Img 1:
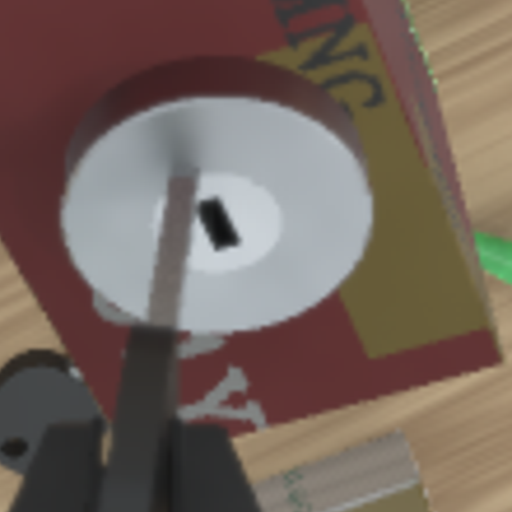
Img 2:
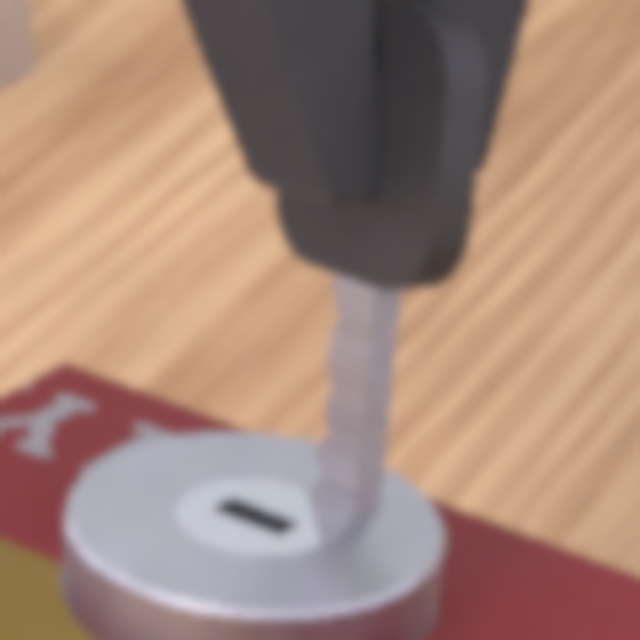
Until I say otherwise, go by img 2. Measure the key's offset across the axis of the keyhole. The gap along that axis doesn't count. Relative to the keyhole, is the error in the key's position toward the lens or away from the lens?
Toward the lens

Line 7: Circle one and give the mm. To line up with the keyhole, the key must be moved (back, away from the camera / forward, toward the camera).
Back, away from the camera, 3.7 mm

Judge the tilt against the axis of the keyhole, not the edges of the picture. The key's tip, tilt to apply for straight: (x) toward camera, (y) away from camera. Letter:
y

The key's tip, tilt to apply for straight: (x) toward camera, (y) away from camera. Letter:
y

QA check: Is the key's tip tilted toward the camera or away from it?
The tip is tilted 13° toward the camera.

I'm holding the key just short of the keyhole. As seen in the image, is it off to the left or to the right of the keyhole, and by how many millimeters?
To the right, 6.4 mm
